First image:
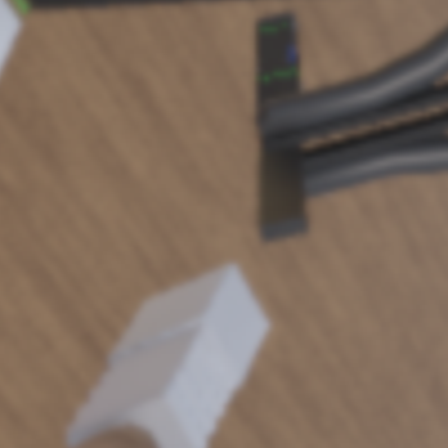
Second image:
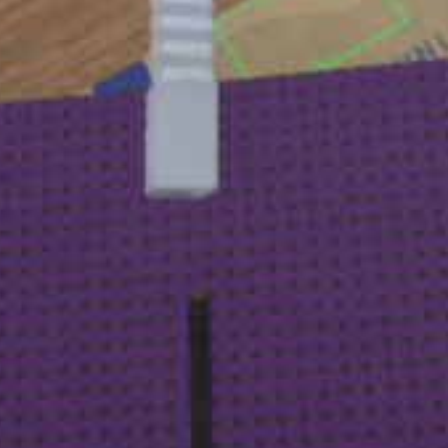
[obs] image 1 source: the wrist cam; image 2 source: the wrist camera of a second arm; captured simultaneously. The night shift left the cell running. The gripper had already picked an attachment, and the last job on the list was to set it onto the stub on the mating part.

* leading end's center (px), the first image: (206, 313)
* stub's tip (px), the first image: (283, 230)
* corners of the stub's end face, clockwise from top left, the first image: (258, 227), (305, 216), (309, 233), (262, 243)
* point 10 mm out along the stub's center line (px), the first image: (284, 256)
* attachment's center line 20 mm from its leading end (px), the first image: (164, 387)
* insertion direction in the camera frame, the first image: [0.01, -0.28, 0.96]
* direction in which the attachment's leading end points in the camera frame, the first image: [0.22, -0.33, 0.92]
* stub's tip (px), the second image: (199, 293)
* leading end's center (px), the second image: (180, 193)
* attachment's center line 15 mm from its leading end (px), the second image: (181, 96)
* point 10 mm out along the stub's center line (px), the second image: (197, 224)
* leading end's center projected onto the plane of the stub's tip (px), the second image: (182, 277)
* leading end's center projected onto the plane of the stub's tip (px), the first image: (209, 275)

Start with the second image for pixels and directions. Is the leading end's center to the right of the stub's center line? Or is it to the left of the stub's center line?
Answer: left

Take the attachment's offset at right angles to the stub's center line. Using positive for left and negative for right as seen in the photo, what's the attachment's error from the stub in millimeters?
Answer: +2 mm

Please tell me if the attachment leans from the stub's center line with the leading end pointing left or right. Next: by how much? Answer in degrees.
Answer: 1° left

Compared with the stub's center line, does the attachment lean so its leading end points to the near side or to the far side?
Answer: near side

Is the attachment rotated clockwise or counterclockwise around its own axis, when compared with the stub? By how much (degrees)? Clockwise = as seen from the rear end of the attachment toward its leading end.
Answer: 15° counterclockwise

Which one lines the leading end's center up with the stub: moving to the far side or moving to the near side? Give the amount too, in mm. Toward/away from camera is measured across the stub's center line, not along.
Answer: 11 mm to the near side

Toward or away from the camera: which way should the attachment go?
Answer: Toward the camera
